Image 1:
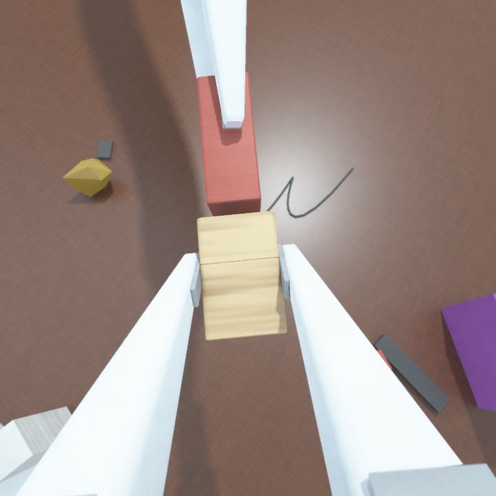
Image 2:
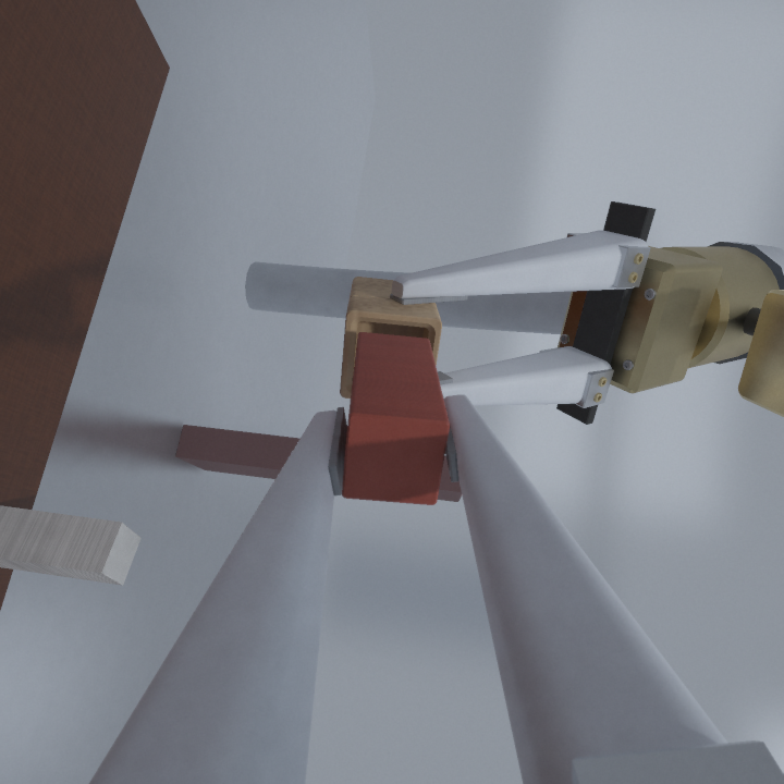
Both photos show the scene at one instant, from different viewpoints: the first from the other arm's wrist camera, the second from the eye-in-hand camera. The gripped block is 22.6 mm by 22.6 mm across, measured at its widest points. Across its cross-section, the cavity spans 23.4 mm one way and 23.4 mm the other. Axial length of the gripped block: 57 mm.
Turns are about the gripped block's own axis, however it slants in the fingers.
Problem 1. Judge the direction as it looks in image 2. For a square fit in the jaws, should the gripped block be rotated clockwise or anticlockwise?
anticlockwise

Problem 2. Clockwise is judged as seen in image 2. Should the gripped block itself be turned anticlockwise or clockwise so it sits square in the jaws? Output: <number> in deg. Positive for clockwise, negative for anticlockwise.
-14

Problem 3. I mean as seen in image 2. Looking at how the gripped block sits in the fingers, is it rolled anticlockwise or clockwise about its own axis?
clockwise

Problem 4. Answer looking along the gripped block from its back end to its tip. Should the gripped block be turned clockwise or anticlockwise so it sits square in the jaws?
anticlockwise

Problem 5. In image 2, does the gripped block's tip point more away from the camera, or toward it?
away
